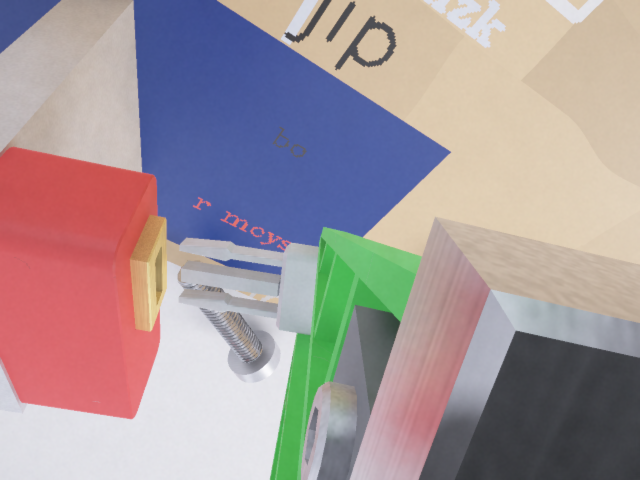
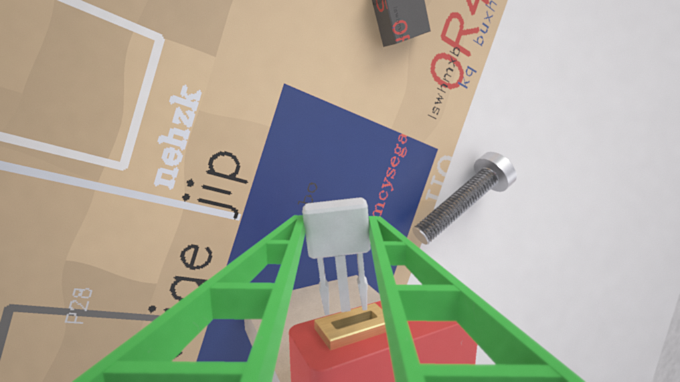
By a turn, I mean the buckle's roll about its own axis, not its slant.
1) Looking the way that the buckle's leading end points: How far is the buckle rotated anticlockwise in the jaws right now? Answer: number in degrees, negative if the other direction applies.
4
